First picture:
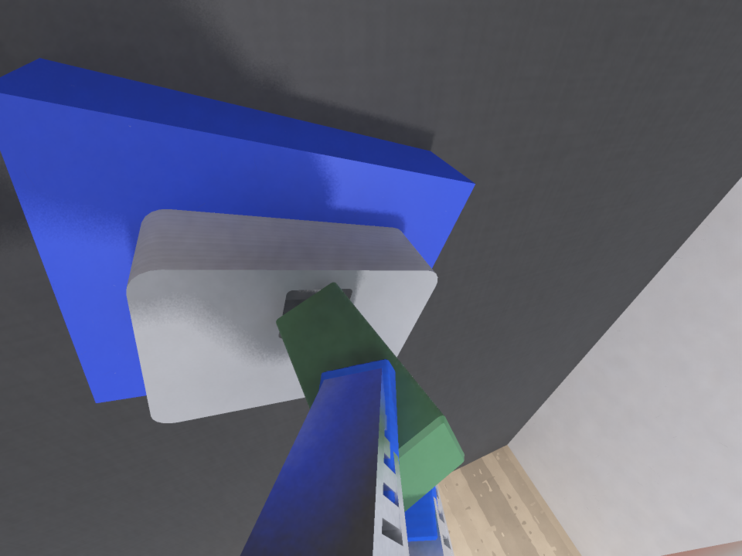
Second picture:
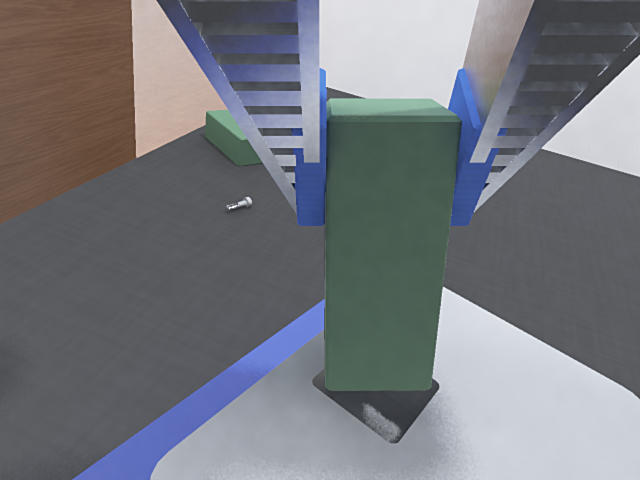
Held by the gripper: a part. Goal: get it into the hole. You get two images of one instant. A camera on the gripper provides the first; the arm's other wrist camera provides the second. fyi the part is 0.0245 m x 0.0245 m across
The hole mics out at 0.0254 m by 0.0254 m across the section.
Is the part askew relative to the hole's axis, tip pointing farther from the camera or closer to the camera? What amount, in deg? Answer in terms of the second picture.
closer, 5°
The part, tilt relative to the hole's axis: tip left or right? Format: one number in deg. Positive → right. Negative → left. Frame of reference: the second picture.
13
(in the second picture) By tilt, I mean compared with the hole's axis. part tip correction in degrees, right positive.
-13
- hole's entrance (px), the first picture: (315, 314)
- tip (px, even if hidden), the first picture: (320, 321)
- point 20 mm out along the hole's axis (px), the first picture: (330, 355)
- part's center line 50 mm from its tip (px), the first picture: (387, 432)
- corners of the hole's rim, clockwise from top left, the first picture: (287, 290), (353, 288), (338, 332), (277, 339)
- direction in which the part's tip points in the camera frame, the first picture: [-0.46, -0.44, 0.77]
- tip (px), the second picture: (373, 359)
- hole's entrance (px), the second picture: (377, 383)
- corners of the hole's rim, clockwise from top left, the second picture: (308, 382), (363, 333), (442, 384), (394, 447)
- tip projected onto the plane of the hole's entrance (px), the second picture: (367, 377)
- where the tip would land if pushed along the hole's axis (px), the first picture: (316, 308)
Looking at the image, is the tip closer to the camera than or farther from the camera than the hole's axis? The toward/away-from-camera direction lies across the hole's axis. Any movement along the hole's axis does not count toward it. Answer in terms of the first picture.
closer
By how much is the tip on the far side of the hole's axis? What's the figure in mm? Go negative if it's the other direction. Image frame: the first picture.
-2.9
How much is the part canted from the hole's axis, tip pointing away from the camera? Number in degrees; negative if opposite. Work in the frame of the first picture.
12
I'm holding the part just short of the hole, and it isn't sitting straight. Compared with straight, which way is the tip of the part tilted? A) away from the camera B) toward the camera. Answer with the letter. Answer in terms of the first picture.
A
